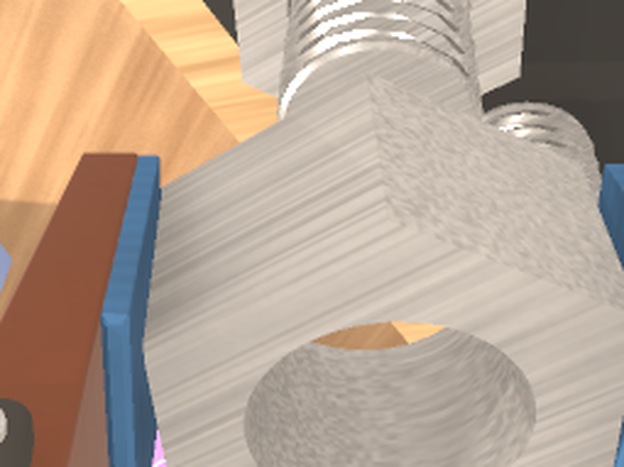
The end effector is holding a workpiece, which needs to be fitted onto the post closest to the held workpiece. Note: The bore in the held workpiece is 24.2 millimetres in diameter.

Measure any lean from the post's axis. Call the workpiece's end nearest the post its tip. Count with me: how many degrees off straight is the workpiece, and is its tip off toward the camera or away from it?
2 degrees, away from the camera.
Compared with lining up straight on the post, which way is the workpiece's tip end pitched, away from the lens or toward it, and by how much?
Away from the lens, 2°
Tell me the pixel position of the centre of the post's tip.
(378, 130)
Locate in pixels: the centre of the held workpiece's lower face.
(369, 263)
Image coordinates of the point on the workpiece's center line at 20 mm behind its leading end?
(388, 422)
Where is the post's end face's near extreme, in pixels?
(378, 49)
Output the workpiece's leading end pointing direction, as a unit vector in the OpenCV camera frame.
[0.01, -0.61, 0.79]
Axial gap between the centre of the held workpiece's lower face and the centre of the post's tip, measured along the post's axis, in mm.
22.1 mm
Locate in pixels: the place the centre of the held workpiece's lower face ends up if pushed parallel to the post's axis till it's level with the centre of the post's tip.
(370, 129)
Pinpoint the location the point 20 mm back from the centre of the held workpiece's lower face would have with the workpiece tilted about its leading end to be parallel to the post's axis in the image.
(368, 428)
